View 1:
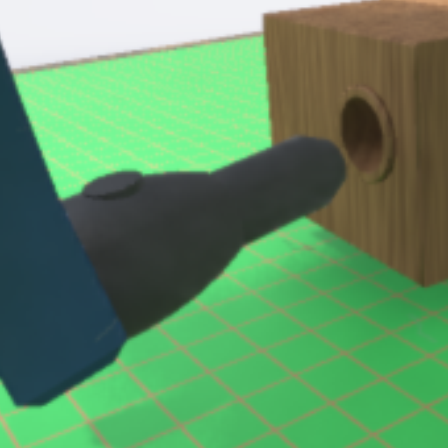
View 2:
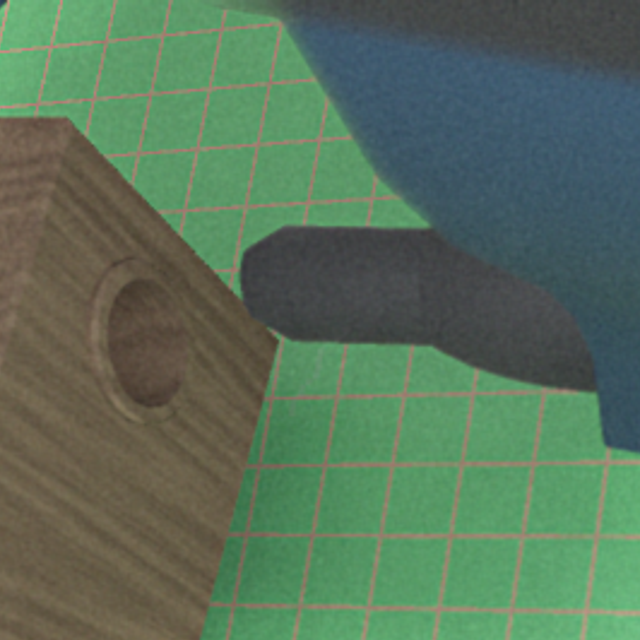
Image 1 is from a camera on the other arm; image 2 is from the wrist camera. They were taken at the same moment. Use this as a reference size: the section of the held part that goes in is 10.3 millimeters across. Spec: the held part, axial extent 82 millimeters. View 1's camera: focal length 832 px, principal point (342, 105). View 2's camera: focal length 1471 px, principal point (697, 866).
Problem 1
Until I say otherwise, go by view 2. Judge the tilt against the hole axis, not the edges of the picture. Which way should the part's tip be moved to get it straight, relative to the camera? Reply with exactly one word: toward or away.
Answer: away

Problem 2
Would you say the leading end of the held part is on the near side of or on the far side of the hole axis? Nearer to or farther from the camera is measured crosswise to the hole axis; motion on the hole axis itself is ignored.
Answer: far side

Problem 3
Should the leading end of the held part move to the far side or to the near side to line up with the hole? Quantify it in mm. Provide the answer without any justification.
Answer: 3.9 mm to the near side

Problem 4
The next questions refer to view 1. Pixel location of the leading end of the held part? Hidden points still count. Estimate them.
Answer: (331, 161)

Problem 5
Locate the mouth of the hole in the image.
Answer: (361, 134)

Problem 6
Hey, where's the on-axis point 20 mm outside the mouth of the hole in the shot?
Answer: (239, 162)

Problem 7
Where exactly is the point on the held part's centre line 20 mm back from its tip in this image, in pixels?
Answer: (204, 219)

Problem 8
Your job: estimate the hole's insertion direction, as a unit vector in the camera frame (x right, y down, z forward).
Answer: [0.85, -0.17, 0.51]

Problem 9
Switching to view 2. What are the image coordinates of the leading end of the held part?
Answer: (255, 283)

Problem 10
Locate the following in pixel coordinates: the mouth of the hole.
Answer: (148, 344)

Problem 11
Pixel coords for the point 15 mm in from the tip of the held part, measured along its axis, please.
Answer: (407, 287)

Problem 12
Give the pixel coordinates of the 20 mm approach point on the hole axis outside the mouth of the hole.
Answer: (332, 353)

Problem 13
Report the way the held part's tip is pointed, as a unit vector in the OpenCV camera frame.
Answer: [-0.99, -0.08, 0.13]

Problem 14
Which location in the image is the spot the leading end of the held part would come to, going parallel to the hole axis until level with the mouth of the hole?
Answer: (170, 280)

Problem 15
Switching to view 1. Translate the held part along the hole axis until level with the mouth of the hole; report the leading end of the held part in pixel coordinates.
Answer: (388, 147)

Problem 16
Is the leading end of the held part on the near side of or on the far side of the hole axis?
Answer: near side

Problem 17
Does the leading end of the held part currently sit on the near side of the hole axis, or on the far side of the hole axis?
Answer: near side

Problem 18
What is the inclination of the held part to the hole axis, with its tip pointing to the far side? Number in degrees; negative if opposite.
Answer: 2.7

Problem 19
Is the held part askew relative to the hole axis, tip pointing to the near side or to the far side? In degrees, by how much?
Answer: 2.7° to the far side
